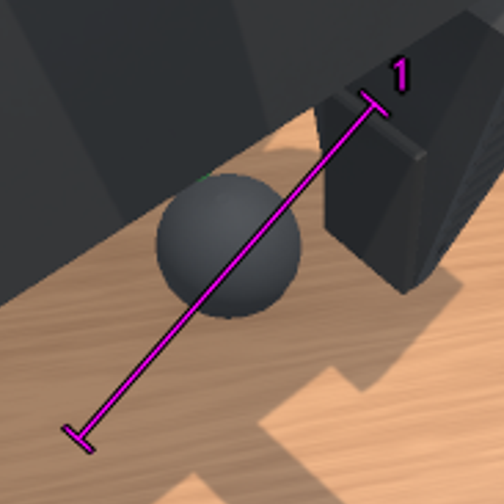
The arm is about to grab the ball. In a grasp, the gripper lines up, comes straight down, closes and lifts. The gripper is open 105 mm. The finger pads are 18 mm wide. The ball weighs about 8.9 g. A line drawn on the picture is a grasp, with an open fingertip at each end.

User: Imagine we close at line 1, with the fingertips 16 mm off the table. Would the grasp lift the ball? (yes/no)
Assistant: yes
